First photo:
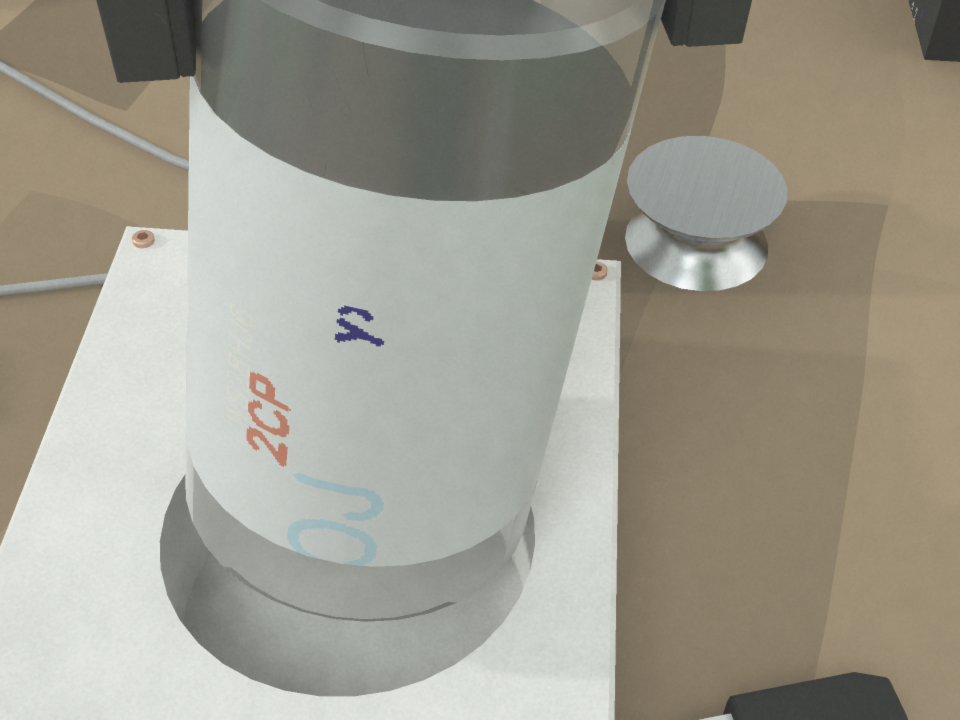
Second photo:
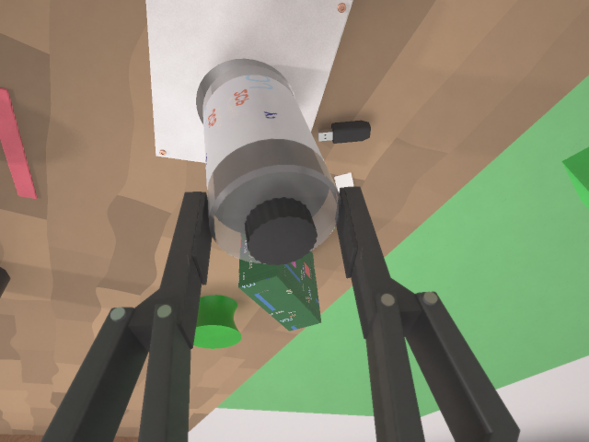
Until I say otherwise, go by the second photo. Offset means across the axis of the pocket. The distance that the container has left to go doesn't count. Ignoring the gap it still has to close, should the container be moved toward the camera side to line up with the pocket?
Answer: No
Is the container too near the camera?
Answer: Yes
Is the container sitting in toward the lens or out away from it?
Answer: in
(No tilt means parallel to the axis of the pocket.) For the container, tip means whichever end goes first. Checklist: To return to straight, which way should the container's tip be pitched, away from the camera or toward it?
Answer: The tip should be pitched 5° toward the camera.
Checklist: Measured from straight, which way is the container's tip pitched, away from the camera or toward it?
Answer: The tip is pitched 5° away from the camera.
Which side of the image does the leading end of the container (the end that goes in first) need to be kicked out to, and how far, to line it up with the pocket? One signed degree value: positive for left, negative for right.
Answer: -8°
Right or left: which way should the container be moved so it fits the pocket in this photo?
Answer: left
